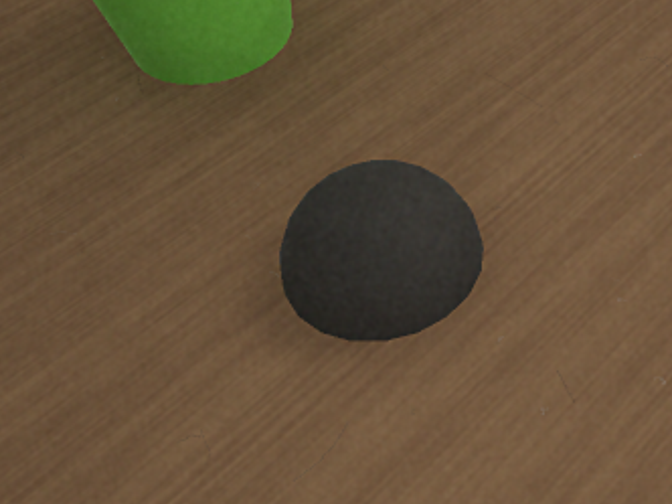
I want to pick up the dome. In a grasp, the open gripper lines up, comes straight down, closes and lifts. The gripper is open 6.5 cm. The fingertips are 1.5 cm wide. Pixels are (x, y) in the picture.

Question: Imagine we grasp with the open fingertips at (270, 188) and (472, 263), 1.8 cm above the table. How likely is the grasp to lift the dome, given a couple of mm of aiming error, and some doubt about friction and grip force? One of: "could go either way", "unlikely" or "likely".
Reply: unlikely
